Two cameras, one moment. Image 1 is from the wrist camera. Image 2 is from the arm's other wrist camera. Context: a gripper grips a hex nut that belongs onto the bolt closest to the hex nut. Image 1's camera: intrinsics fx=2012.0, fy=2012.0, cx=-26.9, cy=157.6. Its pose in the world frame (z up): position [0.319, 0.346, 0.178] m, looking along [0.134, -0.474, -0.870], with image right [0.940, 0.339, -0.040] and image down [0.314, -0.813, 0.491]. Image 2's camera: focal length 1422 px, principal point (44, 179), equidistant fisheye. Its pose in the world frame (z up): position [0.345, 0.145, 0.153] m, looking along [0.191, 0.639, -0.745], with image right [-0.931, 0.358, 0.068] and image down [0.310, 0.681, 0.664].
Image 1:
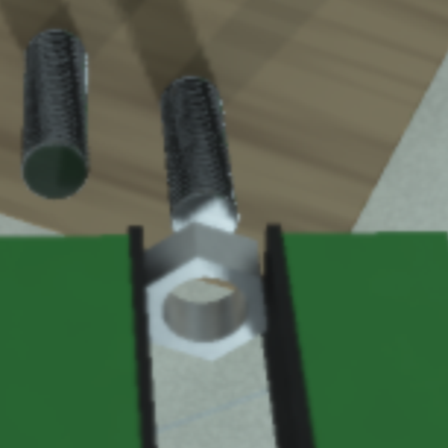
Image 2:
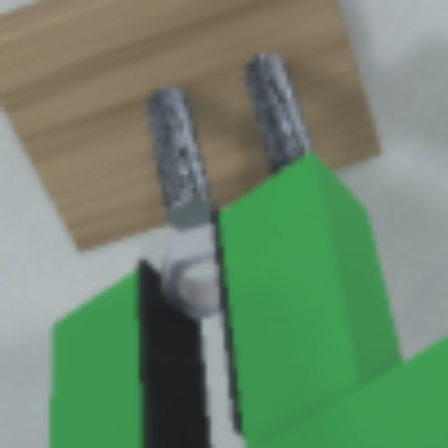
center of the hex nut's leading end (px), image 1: (202, 270)
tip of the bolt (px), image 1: (204, 222)
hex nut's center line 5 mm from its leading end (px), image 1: (204, 309)
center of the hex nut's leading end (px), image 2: (204, 257)
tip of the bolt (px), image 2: (190, 216)
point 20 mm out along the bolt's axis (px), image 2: (215, 337)
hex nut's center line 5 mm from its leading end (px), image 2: (207, 284)
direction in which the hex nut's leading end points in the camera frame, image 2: [0.00, -0.59, 0.80]
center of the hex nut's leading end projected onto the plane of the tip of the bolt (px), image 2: (194, 213)
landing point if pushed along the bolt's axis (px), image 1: (196, 222)
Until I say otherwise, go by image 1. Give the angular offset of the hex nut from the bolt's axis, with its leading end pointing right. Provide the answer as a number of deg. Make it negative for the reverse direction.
1.4
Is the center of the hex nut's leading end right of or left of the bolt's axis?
left
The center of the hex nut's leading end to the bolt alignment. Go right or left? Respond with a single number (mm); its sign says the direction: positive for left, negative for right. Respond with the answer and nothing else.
-0.7
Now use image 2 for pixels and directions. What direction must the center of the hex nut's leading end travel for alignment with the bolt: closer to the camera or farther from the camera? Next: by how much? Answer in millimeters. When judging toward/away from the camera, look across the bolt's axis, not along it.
farther, 0.4 mm
